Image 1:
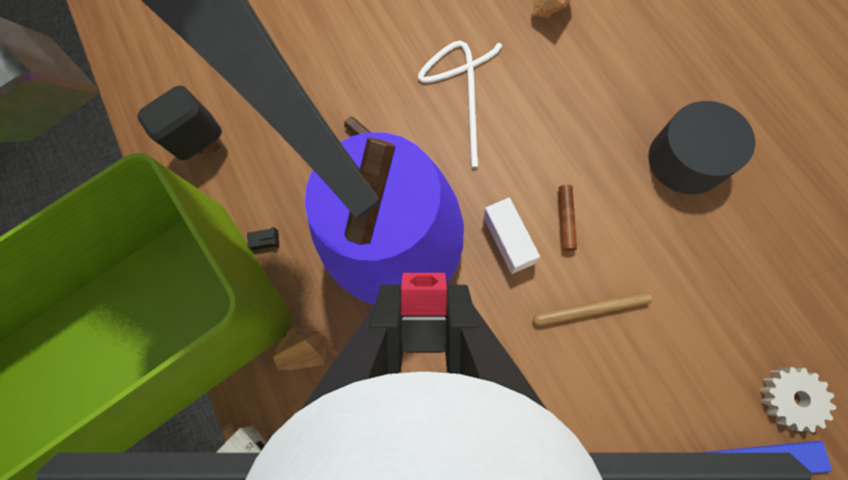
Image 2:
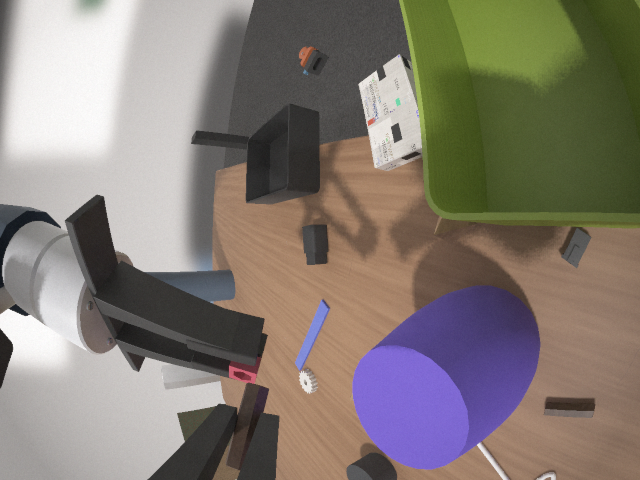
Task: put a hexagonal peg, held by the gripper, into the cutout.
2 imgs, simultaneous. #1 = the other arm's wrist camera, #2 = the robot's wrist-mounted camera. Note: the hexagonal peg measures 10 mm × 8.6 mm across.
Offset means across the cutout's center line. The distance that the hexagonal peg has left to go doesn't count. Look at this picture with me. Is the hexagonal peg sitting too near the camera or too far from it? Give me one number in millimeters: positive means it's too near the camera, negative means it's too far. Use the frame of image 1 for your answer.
-10.4 mm
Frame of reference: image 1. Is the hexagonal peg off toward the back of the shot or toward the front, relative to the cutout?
Toward the back
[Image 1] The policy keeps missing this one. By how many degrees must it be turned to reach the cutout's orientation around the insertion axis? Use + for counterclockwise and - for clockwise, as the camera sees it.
9°
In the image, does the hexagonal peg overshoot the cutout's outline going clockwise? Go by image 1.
Yes.
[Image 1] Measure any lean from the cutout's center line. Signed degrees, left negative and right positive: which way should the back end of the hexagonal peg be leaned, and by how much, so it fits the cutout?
-16°
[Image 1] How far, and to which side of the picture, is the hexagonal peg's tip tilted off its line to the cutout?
16° to the left
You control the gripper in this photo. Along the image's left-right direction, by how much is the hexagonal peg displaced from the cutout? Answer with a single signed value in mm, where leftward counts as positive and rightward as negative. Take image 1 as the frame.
+22.6 mm
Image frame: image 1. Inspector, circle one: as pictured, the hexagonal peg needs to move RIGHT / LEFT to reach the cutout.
Right
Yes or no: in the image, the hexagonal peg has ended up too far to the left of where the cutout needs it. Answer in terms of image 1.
Yes
